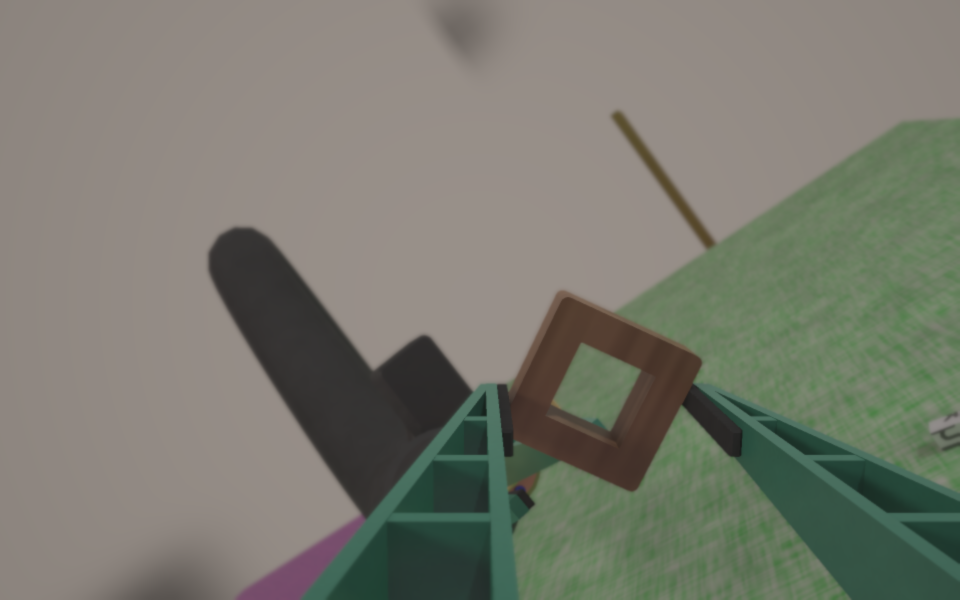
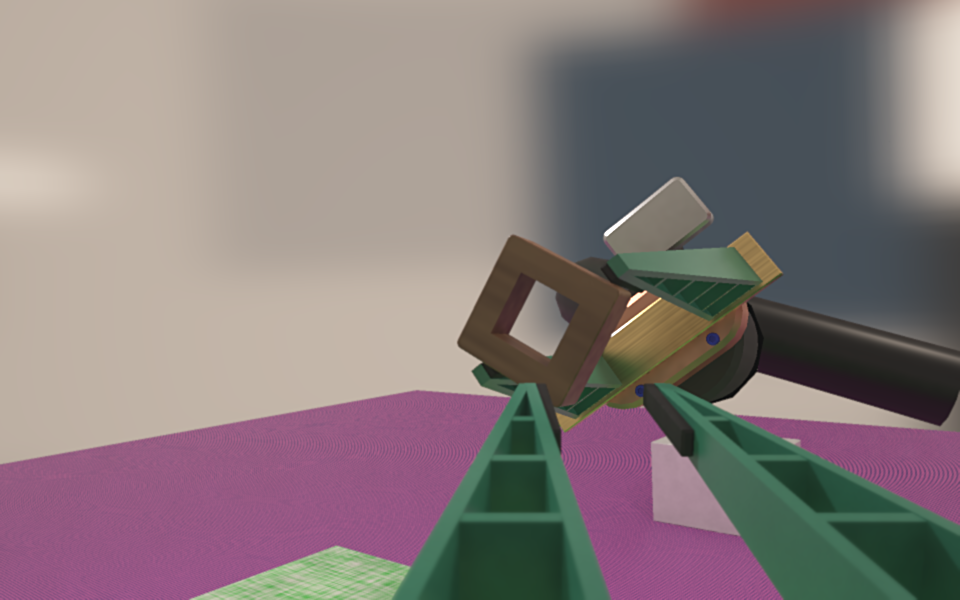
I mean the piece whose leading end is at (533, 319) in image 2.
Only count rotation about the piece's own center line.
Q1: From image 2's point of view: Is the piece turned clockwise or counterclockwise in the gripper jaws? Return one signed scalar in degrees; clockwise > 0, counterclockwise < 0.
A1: -25
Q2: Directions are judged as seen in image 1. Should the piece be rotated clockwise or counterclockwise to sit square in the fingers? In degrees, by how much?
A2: Counterclockwise, 25°
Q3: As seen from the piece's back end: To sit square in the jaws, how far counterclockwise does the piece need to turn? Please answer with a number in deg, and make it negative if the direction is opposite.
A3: 25
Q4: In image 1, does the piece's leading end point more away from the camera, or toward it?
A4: Away
